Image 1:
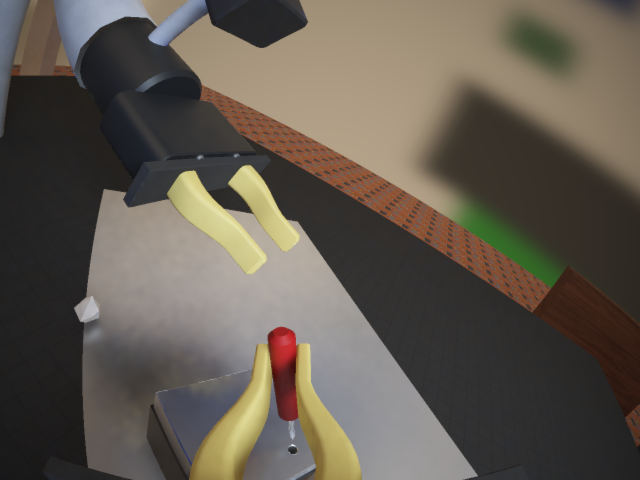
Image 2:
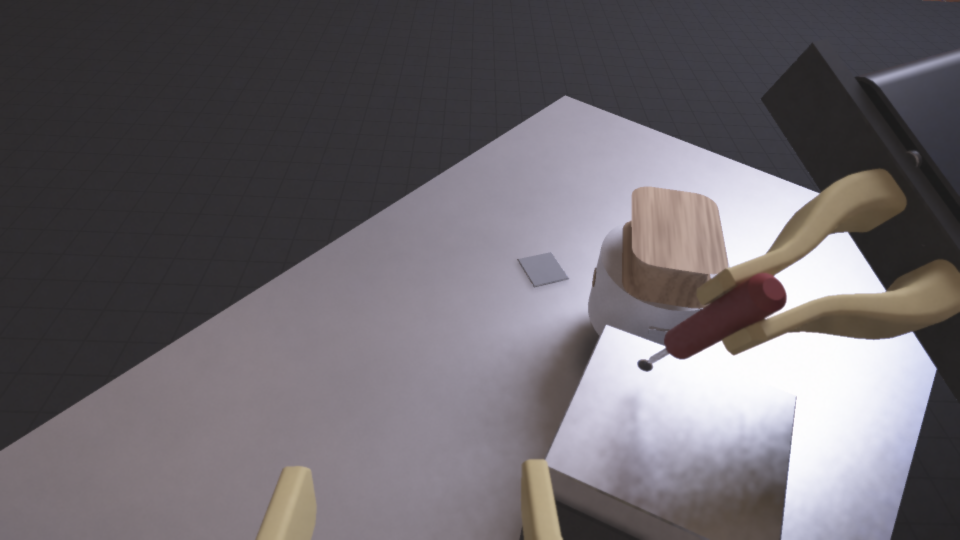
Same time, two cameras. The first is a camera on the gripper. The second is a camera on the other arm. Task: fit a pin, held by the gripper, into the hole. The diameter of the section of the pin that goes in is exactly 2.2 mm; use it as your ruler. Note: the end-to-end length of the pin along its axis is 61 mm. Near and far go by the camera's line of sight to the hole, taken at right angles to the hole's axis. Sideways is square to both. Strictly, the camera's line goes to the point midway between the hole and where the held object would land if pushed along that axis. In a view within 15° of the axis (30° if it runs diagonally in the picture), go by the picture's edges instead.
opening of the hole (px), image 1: (293, 449)
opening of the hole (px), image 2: (645, 365)
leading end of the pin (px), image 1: (292, 439)
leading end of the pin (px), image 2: (647, 362)
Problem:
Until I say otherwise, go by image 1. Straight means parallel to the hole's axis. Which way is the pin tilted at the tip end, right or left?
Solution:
Right
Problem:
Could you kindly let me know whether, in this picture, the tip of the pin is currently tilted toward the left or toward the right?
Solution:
The tip is tilted toward the right.
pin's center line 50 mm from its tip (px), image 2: (742, 307)
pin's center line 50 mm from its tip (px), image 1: (283, 357)
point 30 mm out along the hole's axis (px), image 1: (322, 417)
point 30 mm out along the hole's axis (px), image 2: (670, 296)
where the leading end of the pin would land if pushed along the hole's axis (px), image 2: (643, 373)
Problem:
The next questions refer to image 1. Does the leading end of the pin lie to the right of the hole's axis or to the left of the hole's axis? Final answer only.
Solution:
left
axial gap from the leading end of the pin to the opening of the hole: 0.0052 m
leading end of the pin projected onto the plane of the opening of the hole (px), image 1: (288, 444)
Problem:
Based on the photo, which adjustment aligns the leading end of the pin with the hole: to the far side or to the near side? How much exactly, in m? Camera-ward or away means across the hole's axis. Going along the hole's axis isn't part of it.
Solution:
near side, 0.0006 m
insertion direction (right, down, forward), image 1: [-0.42, 0.81, 0.41]
